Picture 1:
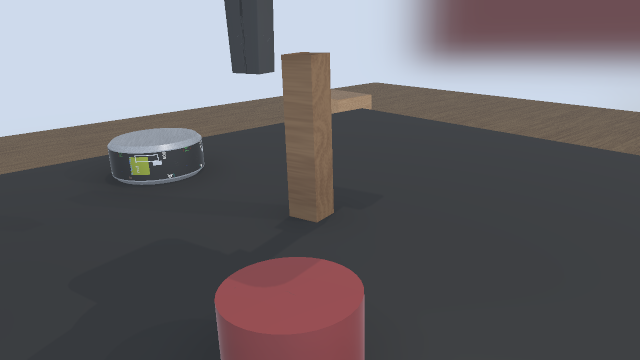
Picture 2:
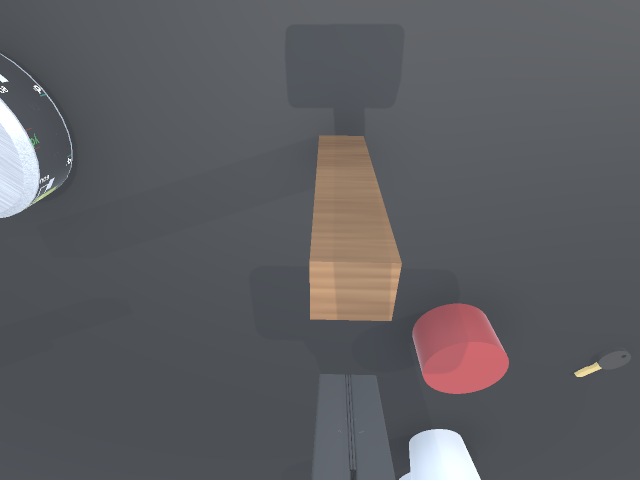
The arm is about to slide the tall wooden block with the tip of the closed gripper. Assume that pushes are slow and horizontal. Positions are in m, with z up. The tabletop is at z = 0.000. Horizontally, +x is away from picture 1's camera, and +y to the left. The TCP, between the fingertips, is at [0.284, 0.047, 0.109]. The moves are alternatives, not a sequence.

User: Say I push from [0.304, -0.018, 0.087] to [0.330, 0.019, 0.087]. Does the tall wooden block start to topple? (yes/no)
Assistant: yes

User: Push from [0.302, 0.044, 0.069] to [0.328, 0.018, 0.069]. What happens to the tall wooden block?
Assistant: It starts to tip over.
